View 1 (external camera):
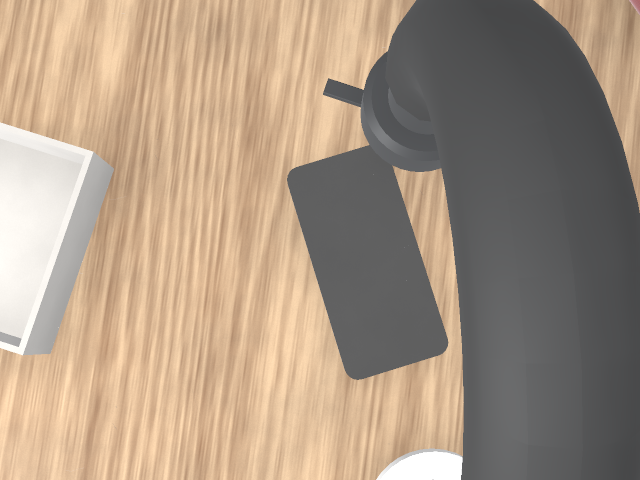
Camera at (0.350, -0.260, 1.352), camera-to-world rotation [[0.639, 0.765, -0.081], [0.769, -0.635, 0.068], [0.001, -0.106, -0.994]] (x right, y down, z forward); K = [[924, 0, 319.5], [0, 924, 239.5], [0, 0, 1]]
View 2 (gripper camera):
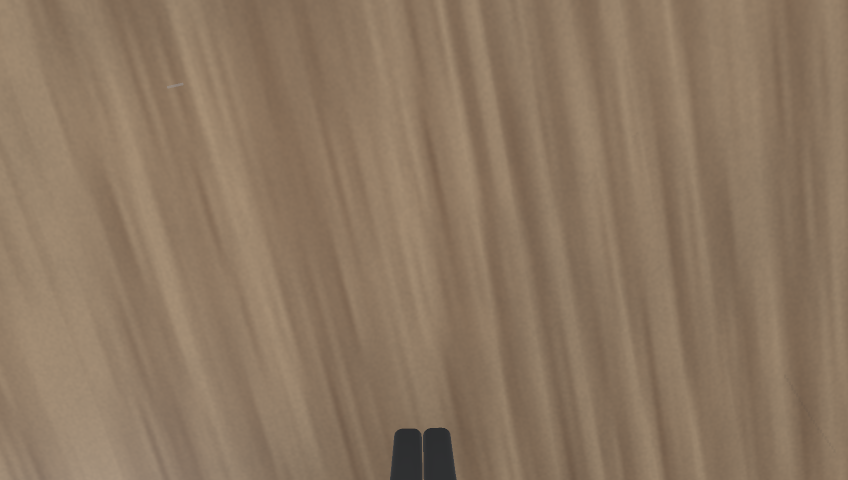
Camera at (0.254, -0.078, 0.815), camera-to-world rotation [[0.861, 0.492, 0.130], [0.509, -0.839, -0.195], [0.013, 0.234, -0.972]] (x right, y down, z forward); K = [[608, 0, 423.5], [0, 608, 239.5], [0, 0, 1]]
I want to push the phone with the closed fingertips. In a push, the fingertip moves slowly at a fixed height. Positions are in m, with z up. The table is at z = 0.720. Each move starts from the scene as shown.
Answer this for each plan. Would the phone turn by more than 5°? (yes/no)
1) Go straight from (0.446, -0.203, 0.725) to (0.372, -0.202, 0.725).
no
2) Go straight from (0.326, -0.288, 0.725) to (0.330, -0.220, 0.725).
no
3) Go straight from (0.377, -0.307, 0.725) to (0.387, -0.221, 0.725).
yes
